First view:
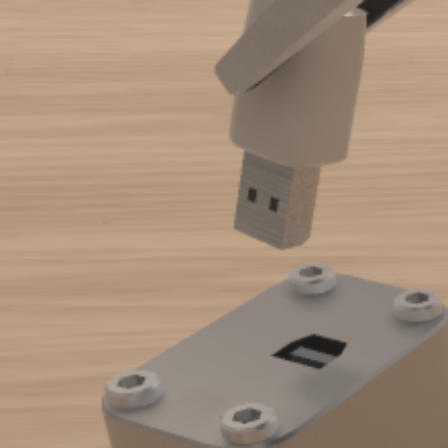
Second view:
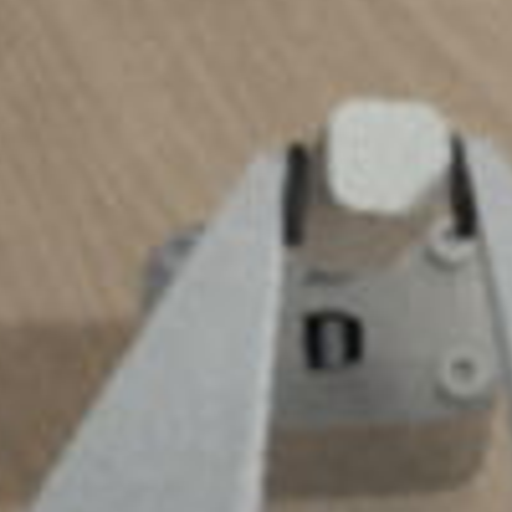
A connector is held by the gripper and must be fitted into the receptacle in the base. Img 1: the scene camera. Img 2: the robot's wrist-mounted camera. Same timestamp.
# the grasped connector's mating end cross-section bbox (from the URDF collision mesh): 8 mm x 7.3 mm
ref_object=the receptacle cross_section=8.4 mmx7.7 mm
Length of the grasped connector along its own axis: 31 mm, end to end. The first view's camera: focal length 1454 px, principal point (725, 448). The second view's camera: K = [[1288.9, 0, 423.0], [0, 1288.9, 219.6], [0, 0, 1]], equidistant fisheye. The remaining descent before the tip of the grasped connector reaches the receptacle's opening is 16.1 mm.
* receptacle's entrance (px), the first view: (313, 350)
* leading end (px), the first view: (275, 236)
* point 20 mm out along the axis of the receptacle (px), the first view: (292, 216)
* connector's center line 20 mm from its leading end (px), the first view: (297, 90)
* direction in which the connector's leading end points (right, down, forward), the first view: [-0.27, 0.88, 0.40]
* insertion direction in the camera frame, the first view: [-0.02, 0.84, 0.54]
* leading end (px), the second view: (331, 253)
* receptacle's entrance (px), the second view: (332, 340)
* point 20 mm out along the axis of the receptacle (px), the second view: (323, 270)
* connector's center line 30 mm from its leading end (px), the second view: (386, 161)
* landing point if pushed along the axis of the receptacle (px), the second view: (338, 310)
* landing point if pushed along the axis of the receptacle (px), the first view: (292, 341)

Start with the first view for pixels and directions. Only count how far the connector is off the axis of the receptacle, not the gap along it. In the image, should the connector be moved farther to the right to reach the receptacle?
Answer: Yes

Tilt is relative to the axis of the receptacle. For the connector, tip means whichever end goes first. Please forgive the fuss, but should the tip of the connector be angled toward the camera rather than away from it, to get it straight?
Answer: No

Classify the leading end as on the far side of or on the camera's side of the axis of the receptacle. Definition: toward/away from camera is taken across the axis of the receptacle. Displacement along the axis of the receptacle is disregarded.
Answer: far side

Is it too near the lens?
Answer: No

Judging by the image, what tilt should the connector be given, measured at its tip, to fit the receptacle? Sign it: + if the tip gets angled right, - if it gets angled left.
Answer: 16.2°

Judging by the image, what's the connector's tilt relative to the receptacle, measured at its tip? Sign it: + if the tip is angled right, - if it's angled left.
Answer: -16.2°
